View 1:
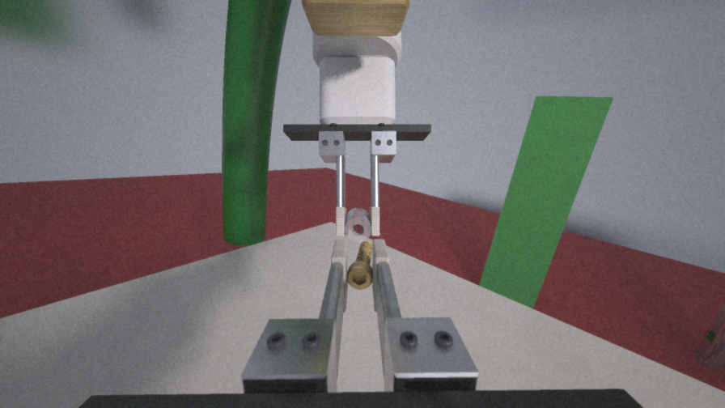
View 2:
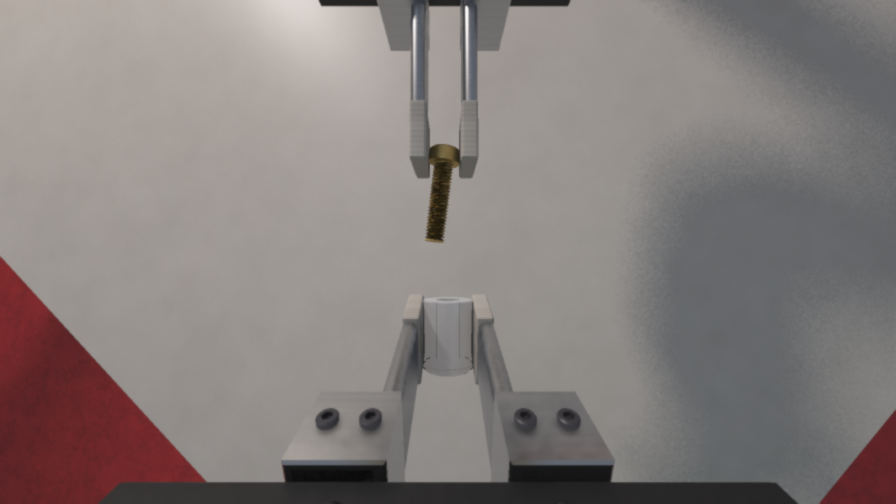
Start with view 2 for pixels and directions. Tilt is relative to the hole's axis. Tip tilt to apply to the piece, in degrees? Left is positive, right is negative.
-7°

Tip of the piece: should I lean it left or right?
Right.

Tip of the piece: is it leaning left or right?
Left.

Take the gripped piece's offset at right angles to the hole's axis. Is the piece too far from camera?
Yes

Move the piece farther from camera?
No

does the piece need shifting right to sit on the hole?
yes

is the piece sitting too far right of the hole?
no

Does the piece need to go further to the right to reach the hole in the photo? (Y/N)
Y
